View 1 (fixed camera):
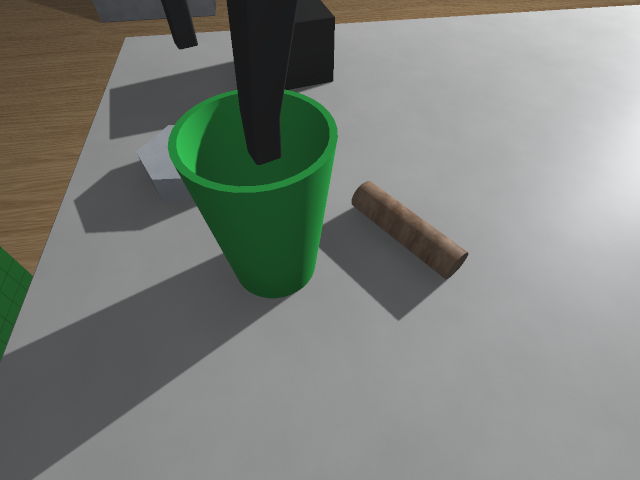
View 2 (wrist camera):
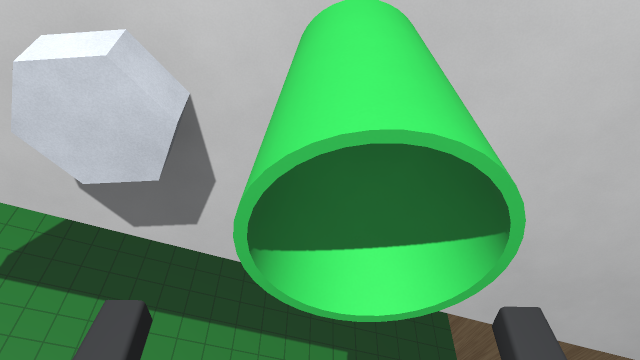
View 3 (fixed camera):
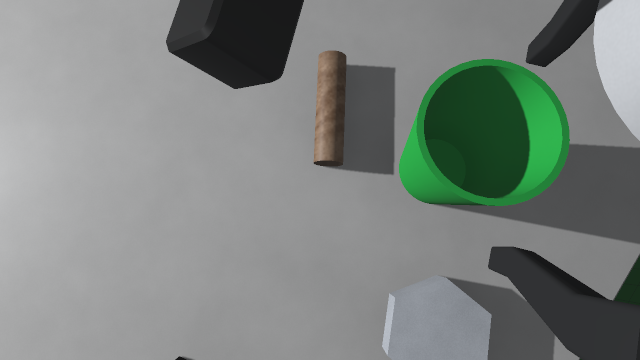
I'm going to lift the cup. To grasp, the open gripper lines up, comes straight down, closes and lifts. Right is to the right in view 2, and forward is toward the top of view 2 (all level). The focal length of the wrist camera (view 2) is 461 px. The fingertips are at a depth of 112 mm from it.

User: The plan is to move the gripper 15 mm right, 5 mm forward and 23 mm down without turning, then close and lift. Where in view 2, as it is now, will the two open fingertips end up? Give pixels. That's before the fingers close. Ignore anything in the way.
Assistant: (223, 229) and (532, 233)

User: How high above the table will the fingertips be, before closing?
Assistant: 93 mm

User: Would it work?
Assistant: Yes.

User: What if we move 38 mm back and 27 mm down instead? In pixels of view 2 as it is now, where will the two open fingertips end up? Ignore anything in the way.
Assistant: (199, 303) and (445, 307)

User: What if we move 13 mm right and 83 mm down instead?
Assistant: (249, 117) and (472, 120)
